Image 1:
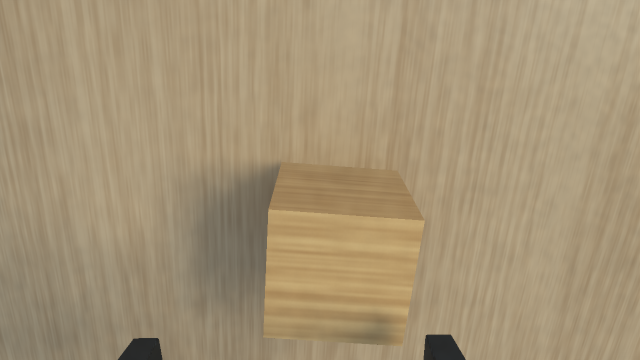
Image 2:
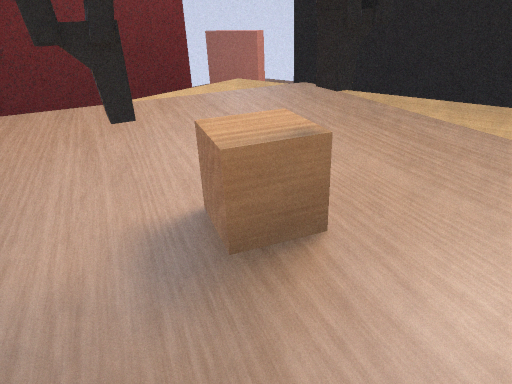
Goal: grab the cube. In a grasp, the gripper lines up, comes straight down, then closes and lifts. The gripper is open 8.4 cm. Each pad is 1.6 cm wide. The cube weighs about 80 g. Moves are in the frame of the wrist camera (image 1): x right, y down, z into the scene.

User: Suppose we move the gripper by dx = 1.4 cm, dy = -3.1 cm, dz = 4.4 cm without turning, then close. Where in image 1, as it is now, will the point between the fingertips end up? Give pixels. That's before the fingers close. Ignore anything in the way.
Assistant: (331, 240)

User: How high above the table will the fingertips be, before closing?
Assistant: 1.6 cm

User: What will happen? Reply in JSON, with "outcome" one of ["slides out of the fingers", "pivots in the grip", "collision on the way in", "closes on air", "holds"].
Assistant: {"outcome": "holds"}
